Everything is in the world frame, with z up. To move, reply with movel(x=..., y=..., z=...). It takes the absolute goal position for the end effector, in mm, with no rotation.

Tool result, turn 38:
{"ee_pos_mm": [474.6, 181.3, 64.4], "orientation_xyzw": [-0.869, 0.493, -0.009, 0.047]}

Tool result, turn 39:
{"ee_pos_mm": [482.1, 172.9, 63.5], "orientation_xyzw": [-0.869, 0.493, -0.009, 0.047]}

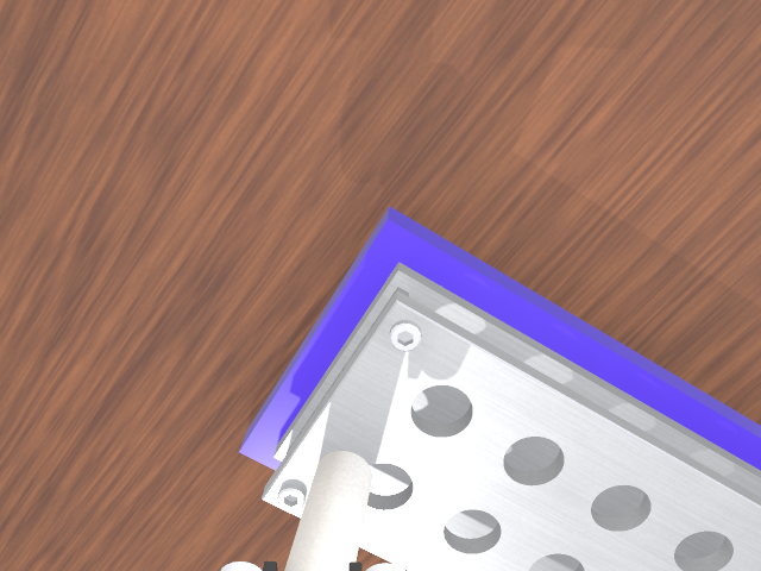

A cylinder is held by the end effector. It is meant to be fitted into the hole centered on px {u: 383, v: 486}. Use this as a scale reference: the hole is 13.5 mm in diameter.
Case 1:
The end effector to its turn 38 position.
movel(x=474.6, y=181.3, z=64.4)
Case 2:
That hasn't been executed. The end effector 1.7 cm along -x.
movel(x=465.1, y=172.9, z=63.5)
